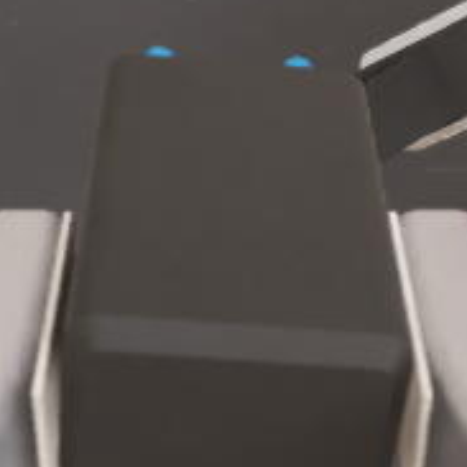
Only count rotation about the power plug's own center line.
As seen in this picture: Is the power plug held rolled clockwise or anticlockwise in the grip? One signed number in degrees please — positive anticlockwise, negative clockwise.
-5
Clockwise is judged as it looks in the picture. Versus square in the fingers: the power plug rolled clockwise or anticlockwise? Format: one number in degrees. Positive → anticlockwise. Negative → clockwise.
-5
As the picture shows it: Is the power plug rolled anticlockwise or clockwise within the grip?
clockwise
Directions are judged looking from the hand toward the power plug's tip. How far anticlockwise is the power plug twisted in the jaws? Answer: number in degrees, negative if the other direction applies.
-5
